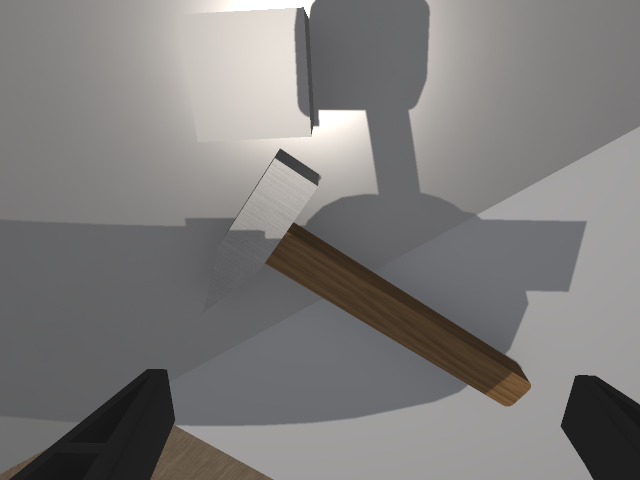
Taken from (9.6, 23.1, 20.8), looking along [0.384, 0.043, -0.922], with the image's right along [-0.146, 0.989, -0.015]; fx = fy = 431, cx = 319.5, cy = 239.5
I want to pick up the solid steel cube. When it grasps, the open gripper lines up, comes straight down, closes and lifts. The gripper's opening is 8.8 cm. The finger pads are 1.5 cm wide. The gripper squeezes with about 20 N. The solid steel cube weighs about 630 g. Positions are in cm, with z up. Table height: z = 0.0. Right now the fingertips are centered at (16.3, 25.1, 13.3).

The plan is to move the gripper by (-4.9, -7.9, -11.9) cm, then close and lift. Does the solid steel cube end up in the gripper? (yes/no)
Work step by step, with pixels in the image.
Open fingertips: (80, 82) and (285, 84)
Their height above the table: 1.4 cm
Way in: a finger hits the solid steel cube at (279, 67).
Answer: no
